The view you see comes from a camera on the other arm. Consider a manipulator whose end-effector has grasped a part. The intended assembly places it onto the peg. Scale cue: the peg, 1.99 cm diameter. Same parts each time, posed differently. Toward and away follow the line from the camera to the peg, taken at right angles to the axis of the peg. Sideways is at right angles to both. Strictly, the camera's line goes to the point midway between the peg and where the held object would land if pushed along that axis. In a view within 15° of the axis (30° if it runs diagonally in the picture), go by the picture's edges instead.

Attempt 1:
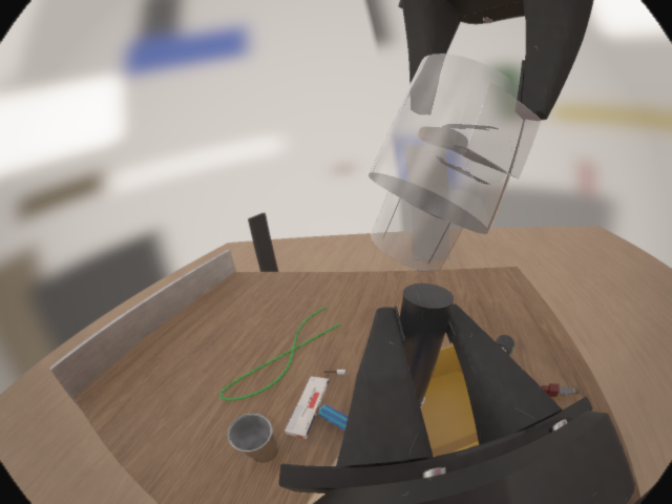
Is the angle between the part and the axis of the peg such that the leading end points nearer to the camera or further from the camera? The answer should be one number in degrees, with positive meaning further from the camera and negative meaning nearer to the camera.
+3
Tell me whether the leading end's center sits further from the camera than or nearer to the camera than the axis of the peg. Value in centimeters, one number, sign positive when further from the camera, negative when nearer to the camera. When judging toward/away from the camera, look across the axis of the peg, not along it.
+0.4
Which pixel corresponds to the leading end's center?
[407, 248]

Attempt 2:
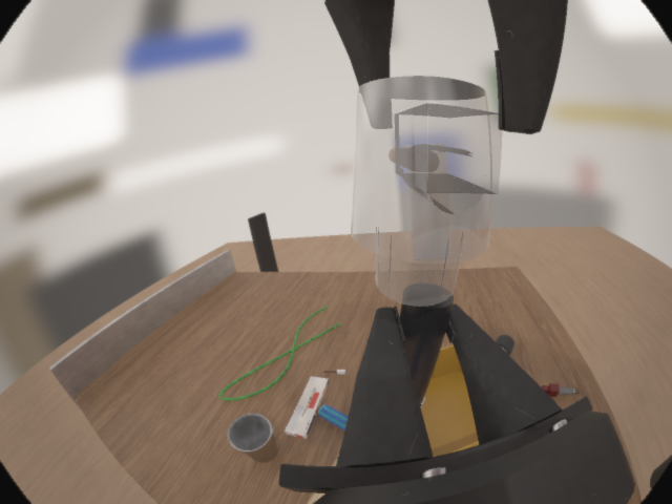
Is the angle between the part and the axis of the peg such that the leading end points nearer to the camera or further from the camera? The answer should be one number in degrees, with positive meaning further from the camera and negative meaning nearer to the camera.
+8
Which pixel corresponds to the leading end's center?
[415, 281]

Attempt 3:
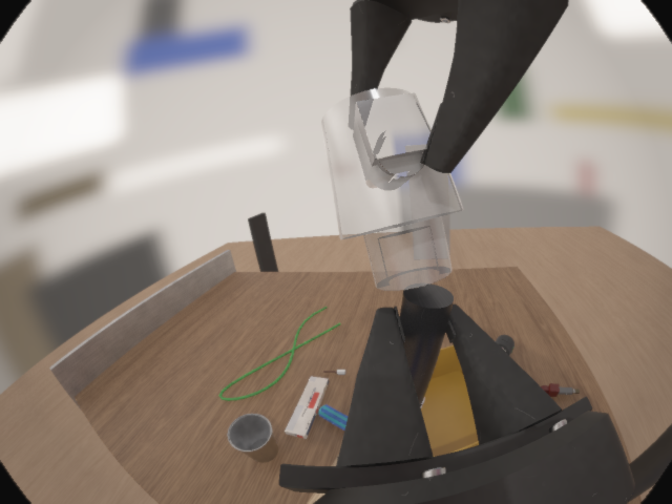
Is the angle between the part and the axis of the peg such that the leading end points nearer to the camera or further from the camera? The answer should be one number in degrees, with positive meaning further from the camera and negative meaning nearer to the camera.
-8
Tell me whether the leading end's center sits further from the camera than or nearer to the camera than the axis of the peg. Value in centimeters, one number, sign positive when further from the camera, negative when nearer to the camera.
+0.2
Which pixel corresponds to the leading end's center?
[413, 277]

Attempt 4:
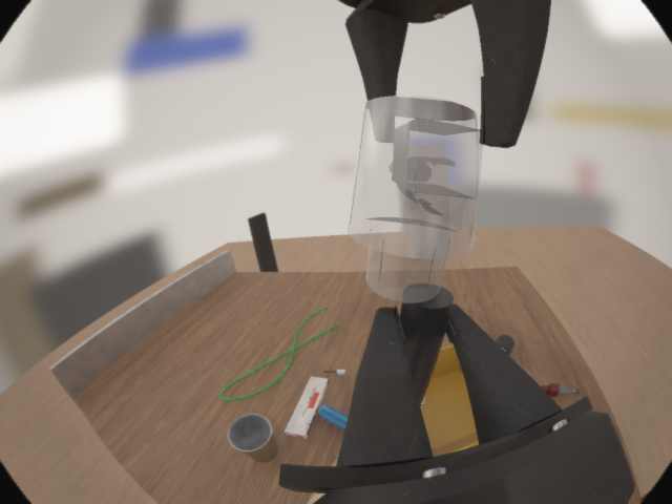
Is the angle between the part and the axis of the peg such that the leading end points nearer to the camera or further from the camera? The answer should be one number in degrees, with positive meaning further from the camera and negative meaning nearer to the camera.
+3
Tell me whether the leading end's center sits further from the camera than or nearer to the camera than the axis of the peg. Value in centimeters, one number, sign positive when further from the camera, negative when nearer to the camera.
+0.5
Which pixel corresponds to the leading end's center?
[403, 282]

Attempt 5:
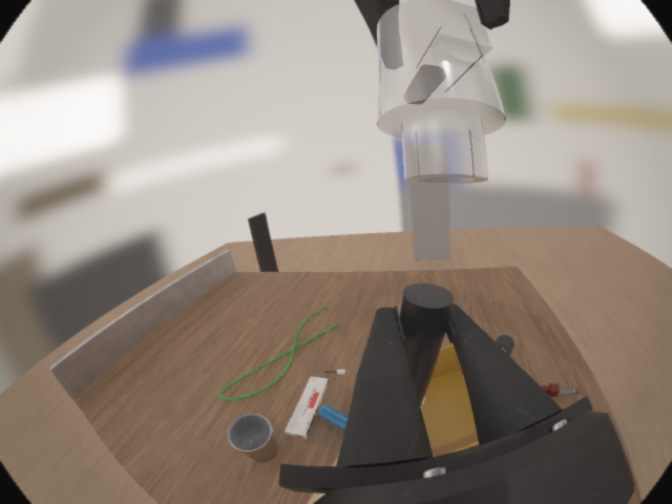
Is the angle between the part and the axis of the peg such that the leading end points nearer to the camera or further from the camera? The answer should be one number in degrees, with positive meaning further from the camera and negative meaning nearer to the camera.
-7
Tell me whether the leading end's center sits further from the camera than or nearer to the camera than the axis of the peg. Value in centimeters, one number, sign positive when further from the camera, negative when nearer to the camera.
+0.5
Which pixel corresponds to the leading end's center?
[446, 180]

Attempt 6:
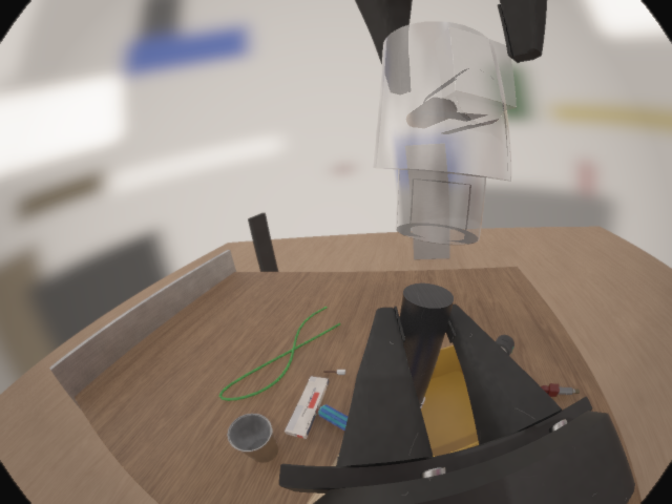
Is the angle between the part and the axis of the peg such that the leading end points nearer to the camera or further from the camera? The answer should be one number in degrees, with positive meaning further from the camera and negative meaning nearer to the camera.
0
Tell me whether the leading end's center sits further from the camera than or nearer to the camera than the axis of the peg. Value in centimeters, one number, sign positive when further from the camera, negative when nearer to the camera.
0.0
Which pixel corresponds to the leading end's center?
[437, 232]

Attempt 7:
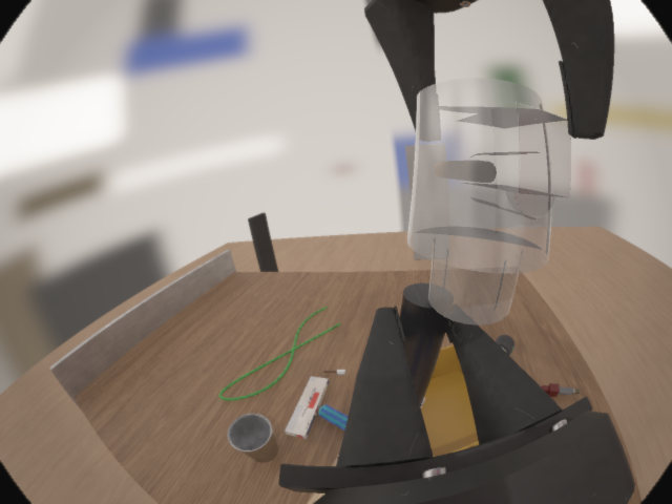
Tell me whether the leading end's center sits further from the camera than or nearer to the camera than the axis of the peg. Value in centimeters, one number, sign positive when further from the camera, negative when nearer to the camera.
-0.5
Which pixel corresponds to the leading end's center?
[469, 300]
